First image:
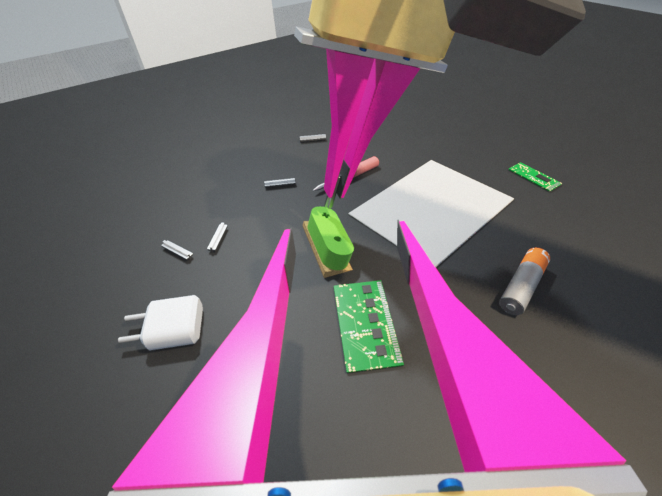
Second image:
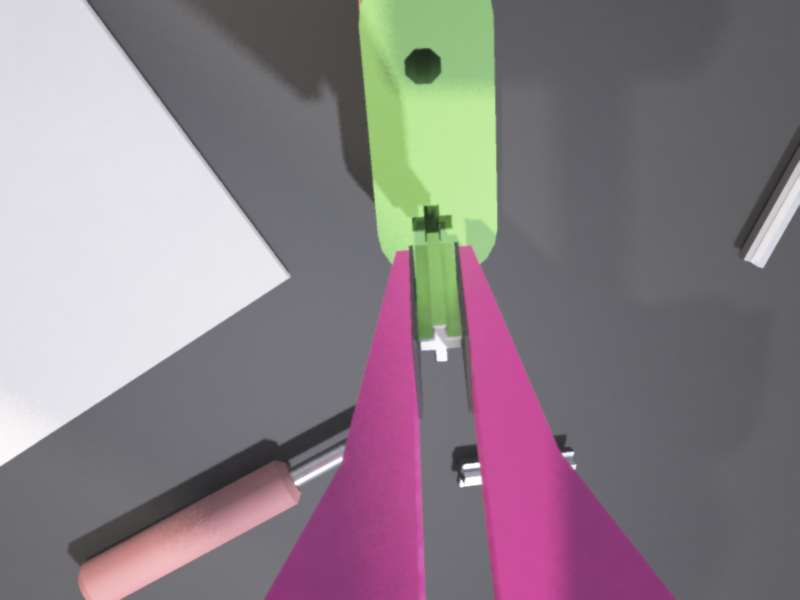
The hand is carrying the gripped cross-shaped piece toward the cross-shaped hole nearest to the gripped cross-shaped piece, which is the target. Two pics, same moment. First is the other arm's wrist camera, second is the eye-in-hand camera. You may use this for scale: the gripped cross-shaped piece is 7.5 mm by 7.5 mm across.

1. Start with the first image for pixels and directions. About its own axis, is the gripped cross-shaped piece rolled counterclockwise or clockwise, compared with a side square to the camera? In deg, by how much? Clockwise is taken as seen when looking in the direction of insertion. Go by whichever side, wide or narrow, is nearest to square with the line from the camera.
Can't tell exactly from this view: somewhere between 4.0 degrees counterclockwise and 56.0 degrees counterclockwise. I'd look again from closer, or from another side.
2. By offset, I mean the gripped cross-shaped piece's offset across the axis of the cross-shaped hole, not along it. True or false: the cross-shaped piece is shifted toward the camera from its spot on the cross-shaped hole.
False
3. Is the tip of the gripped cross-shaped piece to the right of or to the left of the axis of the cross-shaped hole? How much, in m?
Left, 0.001 m
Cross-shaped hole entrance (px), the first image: [326, 215]
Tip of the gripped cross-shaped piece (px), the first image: [327, 206]
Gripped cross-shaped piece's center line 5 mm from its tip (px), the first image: [329, 202]
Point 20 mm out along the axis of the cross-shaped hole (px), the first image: [331, 197]
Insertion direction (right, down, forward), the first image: [-0.25, 0.74, 0.62]
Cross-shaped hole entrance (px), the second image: [431, 223]
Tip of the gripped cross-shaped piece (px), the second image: [433, 248]
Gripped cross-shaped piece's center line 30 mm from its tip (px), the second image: [439, 331]
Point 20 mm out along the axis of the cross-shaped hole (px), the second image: [435, 271]
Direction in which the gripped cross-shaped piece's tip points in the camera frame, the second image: [-0.01, -0.53, 0.85]
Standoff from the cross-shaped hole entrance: 0.009 m
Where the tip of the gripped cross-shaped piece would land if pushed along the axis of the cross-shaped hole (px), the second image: [432, 227]
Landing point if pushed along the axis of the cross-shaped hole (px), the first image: [325, 214]
